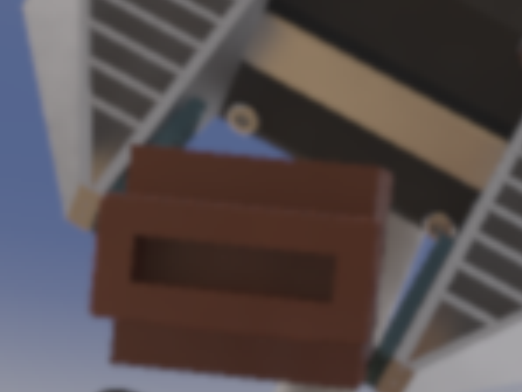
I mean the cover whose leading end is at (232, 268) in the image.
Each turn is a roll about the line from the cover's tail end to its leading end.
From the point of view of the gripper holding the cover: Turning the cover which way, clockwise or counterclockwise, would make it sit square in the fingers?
Counterclockwise
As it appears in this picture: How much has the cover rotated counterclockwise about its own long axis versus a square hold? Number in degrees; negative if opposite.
23
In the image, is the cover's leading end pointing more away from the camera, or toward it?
Toward
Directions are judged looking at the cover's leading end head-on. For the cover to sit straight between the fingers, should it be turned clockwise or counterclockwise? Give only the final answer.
Clockwise
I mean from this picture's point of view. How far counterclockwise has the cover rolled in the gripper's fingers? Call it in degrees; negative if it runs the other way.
23
